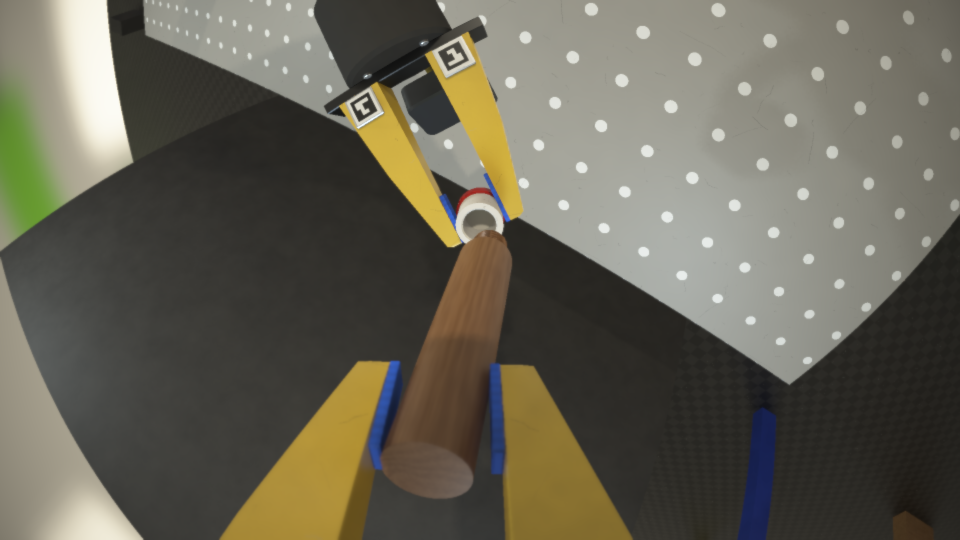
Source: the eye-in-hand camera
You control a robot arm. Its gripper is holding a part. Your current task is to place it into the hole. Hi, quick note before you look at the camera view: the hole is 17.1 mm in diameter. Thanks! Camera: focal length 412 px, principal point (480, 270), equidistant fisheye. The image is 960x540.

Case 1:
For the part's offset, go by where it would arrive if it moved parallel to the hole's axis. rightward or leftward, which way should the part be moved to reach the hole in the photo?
leftward
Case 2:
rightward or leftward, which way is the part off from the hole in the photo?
rightward
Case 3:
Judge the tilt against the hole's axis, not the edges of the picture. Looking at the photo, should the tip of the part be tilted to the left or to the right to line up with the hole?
To the left.
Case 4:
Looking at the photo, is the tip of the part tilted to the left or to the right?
To the right.
